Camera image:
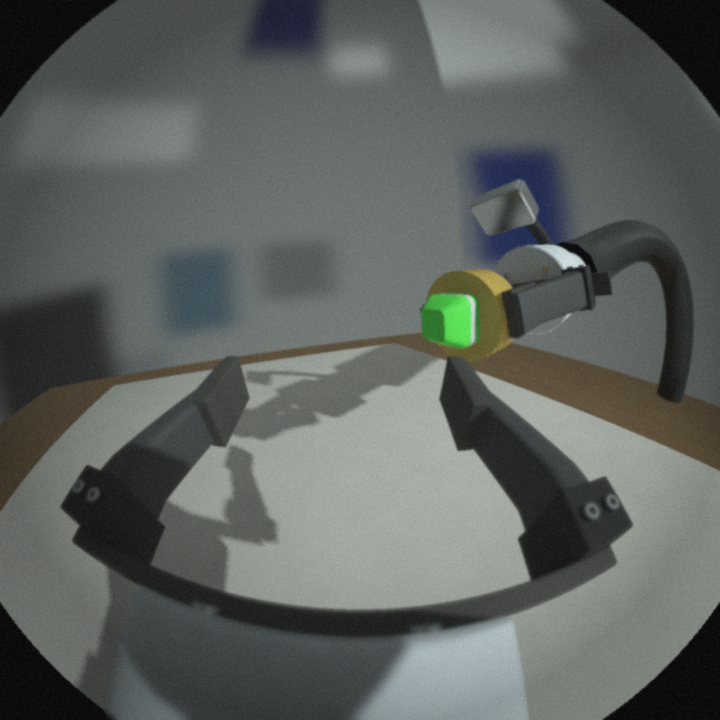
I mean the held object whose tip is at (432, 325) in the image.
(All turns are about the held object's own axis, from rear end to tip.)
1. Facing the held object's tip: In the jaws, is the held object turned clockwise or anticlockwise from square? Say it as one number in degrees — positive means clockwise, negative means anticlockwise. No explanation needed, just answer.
11
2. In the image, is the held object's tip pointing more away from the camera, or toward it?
Toward
